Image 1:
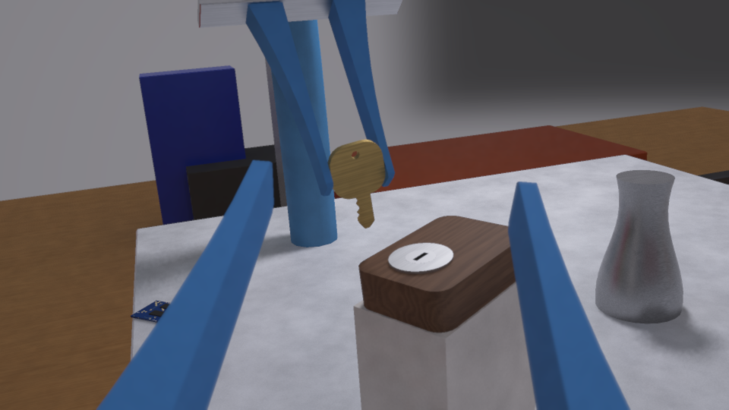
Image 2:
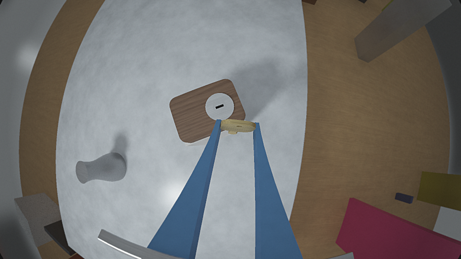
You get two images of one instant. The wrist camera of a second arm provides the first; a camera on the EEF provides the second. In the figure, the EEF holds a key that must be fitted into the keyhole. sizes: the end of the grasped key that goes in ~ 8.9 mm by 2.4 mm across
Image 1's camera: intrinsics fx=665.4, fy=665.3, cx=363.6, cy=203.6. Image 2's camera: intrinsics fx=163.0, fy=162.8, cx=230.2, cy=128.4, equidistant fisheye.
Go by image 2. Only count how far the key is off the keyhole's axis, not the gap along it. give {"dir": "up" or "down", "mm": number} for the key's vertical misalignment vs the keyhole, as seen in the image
{"dir": "down", "mm": 29.8}
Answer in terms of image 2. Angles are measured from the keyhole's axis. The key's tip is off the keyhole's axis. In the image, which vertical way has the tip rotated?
Down
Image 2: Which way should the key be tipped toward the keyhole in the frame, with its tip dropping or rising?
rising
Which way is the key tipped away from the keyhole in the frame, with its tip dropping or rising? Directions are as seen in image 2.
dropping
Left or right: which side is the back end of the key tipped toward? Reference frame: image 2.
Right
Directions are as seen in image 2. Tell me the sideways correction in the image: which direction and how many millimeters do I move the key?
Left, 13.2 mm
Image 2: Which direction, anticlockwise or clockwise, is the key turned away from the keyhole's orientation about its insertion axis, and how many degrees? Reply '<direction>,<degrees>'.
clockwise,27
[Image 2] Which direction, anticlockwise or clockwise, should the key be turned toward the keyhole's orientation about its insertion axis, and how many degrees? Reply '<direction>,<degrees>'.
anticlockwise,27
